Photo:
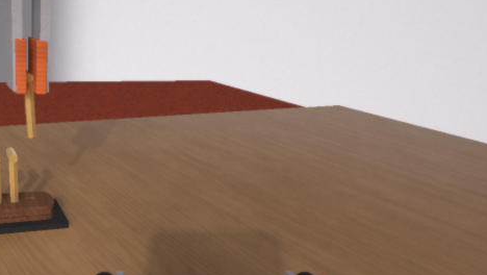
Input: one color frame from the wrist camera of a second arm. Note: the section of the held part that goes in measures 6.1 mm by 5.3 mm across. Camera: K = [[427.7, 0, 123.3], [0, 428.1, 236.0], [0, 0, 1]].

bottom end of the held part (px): (31, 137)
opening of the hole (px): (30, 199)
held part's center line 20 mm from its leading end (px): (29, 107)
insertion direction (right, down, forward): [-0.09, 0.87, 0.48]
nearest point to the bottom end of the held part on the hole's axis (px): (29, 137)
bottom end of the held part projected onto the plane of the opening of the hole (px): (32, 198)
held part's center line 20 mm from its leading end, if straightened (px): (31, 106)
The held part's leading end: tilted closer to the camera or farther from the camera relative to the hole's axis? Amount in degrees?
4° farther
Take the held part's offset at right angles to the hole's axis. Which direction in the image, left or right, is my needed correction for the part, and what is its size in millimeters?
Left, 1.4 mm
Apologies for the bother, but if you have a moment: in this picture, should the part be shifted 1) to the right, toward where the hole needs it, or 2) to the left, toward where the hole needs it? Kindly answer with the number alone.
2
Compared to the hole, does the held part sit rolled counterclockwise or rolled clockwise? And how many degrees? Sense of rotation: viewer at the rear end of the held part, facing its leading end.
Unclear from this view: somewhere between 34° clockwise and 18° counterclockwise. A closer look or another angle would help.
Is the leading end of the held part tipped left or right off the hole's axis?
right
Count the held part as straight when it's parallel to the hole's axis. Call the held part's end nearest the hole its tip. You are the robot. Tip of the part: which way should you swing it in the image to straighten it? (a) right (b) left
b
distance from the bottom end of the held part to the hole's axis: 1.6 mm
